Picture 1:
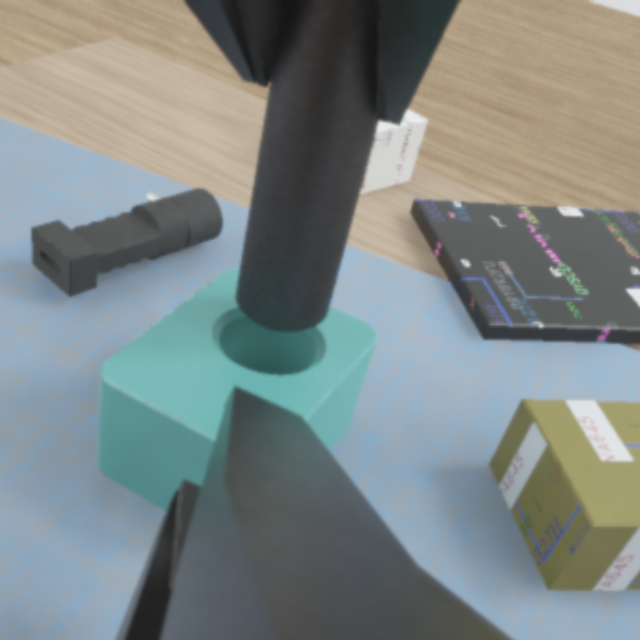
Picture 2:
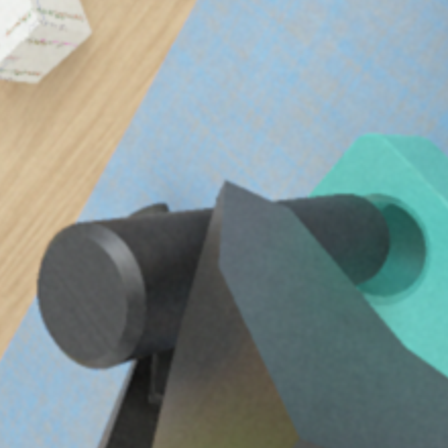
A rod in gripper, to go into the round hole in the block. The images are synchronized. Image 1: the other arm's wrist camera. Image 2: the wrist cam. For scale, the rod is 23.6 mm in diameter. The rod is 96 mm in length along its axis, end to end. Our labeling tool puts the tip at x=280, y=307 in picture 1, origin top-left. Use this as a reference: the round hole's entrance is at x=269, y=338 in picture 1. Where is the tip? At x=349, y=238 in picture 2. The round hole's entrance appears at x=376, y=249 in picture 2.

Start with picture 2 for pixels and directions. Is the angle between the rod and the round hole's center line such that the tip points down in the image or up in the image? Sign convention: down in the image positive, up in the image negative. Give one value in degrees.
-1

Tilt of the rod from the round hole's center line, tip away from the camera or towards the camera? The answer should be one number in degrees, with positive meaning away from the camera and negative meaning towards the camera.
+1

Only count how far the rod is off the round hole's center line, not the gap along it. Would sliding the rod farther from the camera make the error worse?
Yes

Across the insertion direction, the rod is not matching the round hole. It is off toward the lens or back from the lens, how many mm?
Back from the lens, 3.9 mm.

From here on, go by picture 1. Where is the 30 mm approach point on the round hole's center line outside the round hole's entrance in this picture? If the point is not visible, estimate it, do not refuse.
x=291, y=231

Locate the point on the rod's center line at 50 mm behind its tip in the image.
x=322, y=111

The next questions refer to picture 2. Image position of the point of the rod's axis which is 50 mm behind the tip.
x=242, y=262

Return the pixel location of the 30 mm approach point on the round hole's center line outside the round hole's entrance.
x=319, y=262

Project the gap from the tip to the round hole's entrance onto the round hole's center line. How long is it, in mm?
5.8 mm

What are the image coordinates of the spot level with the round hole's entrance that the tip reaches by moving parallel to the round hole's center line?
x=359, y=236

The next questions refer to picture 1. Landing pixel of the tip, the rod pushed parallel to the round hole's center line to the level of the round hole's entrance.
x=276, y=326
